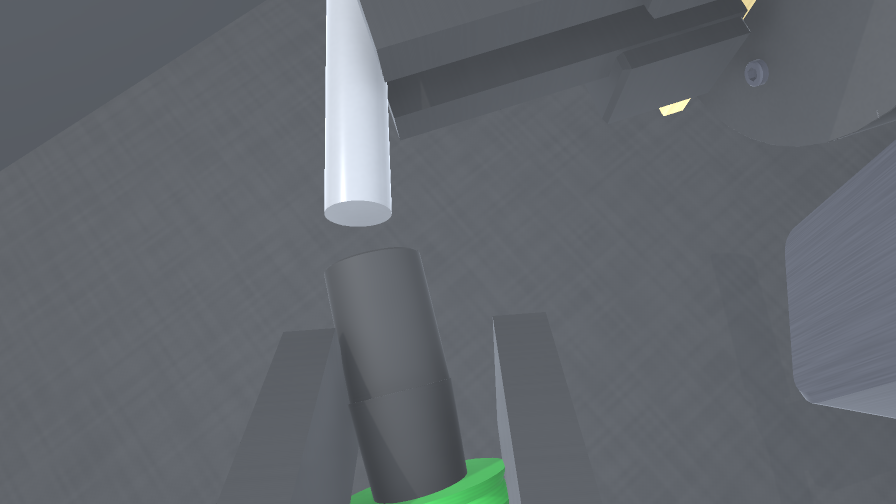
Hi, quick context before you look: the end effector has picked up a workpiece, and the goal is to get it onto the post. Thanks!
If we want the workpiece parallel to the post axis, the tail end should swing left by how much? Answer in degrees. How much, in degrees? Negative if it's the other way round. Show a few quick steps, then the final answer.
Leading end at (372, 262)
30 mm back along its center line: (417, 467)
If it were straight, that would be at (377, 476)
The difference has a component of 41.5 px right
At about 7.4 px/mm, that's 41.5 / 7.4 = 5.6 mm
Its tail end leans asin(5.6 / 30) = 11° that way, so its leading end points left
Answer: 11
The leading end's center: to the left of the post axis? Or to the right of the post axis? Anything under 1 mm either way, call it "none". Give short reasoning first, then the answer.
Leading end at (372, 262), post at (358, 214)
Gap along the axis ≈ 6.1 mm
Pushed straight on, it lands at (371, 225)
Its miss has a component of 12.9 px right
Scale that way ≈ 6.7 px/mm
Offset = 12.9 / 6.7 = 1.9 mm
Answer: Right
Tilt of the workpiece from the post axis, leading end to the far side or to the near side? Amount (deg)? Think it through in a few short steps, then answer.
If it were straight, the workpiece would be seen about 72° from end-on
It's seen about 76° from end-on
Its tail end leans 76 - 72 = 4° to the far side, so its leading end points to the near side
Answer: Near side, 4 degrees
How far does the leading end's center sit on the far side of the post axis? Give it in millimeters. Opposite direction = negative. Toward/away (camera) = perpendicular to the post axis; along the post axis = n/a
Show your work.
Leading end at (372, 262), post at (358, 214)
Gap along the axis ≈ 6.1 mm
Pushed straight on, it lands at (371, 225)
Its miss has a component of 11.2 px to the far side
Scale that way ≈ 2.53 px/mm
Offset = 11.2 / 2.53 = 4.4 mm
Answer: 4.4
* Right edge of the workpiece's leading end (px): (419, 253)
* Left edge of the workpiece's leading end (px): (323, 272)
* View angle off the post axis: 67 degrees
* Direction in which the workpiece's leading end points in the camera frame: [-0.24, -0.94, 0.23]
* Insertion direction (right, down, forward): [-0.07, -0.95, 0.32]
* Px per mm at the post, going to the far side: 2.7
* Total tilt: 11 degrees
